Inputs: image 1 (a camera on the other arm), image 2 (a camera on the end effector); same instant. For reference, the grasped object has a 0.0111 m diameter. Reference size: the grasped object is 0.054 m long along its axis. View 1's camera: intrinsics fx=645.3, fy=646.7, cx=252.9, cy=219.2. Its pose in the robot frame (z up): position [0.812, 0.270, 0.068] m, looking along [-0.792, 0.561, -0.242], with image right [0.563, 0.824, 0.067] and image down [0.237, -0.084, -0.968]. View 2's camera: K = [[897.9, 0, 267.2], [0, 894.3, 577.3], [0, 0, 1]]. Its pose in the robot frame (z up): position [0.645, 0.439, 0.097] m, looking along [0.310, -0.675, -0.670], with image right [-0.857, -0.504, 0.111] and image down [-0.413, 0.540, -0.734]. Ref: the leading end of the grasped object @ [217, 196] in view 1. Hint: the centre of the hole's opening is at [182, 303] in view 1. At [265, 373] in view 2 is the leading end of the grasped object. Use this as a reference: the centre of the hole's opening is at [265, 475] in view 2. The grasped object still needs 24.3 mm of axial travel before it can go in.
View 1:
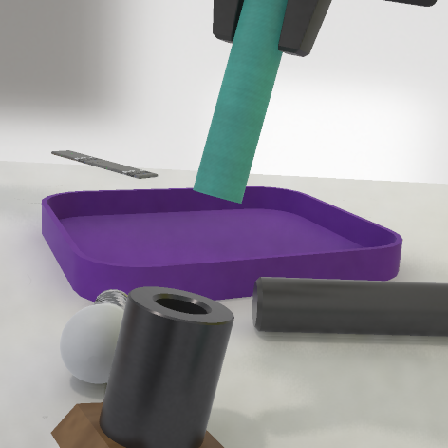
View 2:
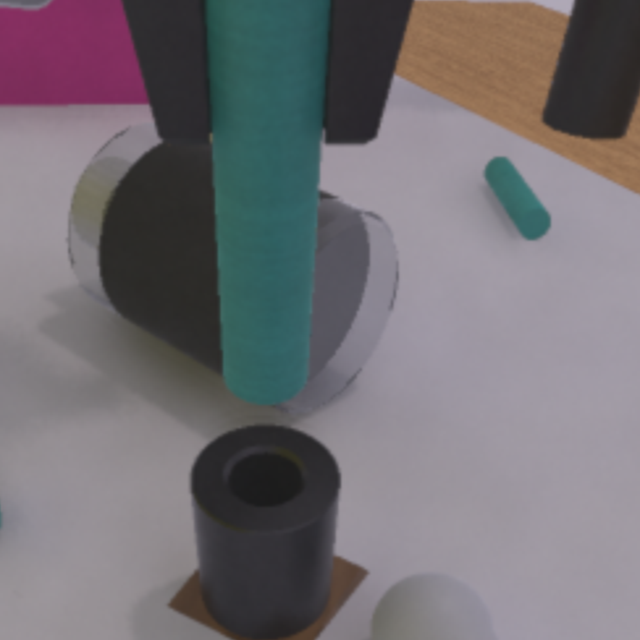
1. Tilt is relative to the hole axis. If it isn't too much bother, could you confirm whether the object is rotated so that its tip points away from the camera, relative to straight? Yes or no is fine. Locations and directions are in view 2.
Yes
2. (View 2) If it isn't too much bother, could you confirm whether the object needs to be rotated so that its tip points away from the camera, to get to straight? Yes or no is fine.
No
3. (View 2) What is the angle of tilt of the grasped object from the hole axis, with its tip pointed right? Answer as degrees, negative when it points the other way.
0
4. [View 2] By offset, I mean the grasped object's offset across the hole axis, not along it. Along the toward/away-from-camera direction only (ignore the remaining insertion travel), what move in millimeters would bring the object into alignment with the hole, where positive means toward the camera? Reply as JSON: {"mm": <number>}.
{"mm": -5}
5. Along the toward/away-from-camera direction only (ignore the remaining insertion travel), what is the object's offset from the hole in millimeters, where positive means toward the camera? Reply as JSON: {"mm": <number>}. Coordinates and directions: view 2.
{"mm": 5}
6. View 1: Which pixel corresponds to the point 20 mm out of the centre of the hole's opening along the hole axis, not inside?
[203, 215]
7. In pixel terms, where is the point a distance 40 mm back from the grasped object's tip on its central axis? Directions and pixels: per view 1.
[265, 19]
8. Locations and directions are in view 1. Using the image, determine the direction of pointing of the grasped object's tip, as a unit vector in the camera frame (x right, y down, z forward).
[-0.27, 0.96, 0.04]
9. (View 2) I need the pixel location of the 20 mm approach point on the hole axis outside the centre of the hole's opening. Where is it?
[265, 376]
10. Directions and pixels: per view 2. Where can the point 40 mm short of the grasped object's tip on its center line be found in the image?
[267, 66]
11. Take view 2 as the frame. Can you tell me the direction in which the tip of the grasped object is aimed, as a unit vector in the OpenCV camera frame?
[-0.01, 0.54, 0.84]
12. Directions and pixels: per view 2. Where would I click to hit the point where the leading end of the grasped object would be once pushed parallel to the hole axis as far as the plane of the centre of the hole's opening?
[265, 496]
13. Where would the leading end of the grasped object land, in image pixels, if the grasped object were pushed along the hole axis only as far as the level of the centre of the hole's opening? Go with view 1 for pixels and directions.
[191, 300]
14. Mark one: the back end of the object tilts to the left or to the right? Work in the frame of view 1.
right
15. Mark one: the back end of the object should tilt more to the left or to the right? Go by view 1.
left
